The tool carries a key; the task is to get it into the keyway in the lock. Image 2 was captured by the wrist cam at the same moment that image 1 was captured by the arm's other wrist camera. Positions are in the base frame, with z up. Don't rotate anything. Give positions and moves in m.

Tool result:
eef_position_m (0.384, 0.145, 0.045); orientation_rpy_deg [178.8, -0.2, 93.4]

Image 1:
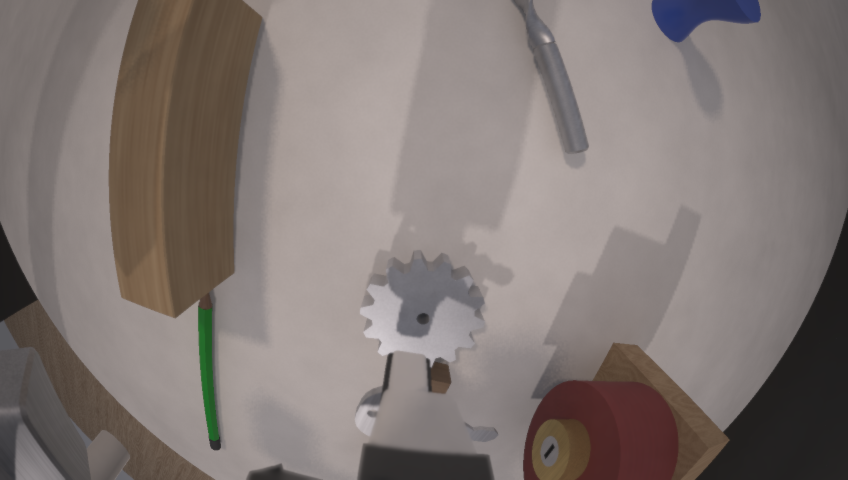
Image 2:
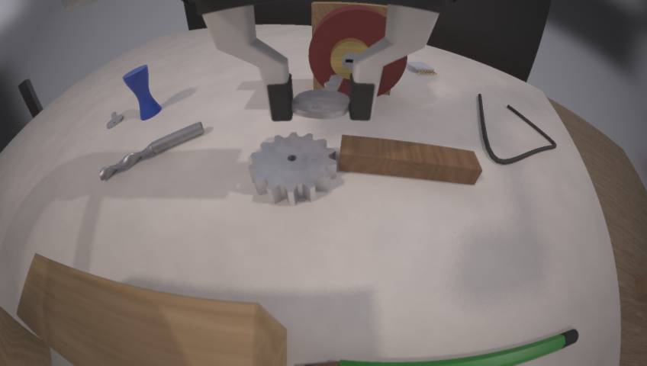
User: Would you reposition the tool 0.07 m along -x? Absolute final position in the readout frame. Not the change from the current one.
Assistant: (0.314, 0.145, 0.045)
